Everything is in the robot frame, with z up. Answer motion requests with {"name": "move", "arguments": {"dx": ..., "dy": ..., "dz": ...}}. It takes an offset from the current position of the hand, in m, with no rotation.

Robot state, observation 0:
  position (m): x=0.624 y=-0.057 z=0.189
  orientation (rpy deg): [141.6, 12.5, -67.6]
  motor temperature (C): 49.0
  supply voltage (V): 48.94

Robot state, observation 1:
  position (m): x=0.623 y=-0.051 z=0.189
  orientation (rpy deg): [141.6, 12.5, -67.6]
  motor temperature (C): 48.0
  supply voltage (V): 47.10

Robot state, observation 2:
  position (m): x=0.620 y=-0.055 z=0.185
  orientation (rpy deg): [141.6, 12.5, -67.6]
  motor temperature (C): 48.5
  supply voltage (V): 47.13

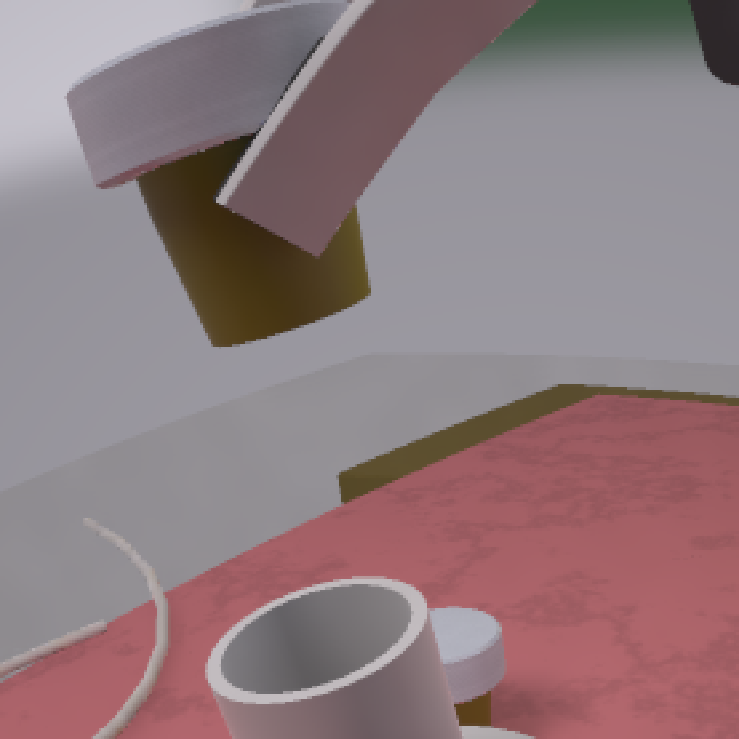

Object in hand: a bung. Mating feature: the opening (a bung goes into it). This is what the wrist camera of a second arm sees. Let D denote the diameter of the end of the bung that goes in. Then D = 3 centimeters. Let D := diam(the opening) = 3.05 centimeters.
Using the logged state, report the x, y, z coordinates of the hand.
x=0.620 y=-0.055 z=0.185
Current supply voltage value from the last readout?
47.13 V
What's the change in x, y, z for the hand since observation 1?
x=-0.003 y=-0.004 z=-0.004
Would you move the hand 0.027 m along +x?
{"name": "move", "arguments": {"dx": 0.027, "dy": 0.000, "dz": 0.000}}
